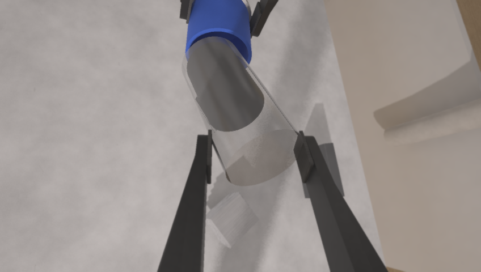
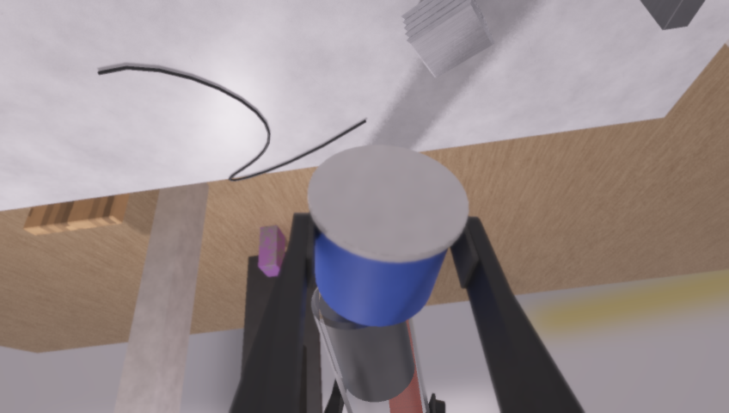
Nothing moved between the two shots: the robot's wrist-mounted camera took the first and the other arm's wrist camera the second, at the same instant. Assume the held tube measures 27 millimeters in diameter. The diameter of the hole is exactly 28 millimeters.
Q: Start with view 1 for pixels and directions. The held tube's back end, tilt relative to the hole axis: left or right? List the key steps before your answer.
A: Tip at (210, 64)
50 mm back along its center line: (255, 143)
If it were straight, that would be at (208, 166)
The difference has a component of 45.8 px right
At about 2.88 px/mm, that's 45.8 / 2.88 = 15.9 mm
Its back end leans asin(15.9 / 50) = 19° that way, so its tip points left
Answer: Right

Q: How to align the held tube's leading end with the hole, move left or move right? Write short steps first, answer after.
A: Tip at (210, 64), hole at (218, 56)
Gap along the axis ≈ 7.1 mm
Pushed straight in, it lands at (211, 53)
Its miss has a component of 7.9 px left
Scale that way ≈ 2.14 px/mm
Offset = 7.9 / 2.14 = 3.7 mm
Answer: Right

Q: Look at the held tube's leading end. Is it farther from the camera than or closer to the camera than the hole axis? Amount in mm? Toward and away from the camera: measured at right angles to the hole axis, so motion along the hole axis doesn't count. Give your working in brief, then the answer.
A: View 1: tip at (210, 64), hole at (218, 56)
View 2: tip at (357, 289), hole at (374, 272)
Let g be the gap along the axis, d the offset away from view 1's camera, and s the offset to the right in view 1
s ≈ -3.7 mm
In view 1 it looks 3.6 mm out along the axis: 0.69 g + 0.72 d + 0.02 s = 3.6
In view 2 it looks 5.6 mm out along the axis: 0.59 g - 0.81 d = 5.6
Solving: g = 7.1 mm, d = -1.7 mm
Answer: 1.7 mm closer

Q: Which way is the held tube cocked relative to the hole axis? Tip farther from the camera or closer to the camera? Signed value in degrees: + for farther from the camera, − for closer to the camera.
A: +14
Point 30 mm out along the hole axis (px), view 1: (218, 108)
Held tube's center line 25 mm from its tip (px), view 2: (374, 352)
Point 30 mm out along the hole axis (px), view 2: (364, 327)
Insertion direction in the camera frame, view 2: [0.09, -0.71, -0.70]
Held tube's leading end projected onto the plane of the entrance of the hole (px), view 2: (359, 274)
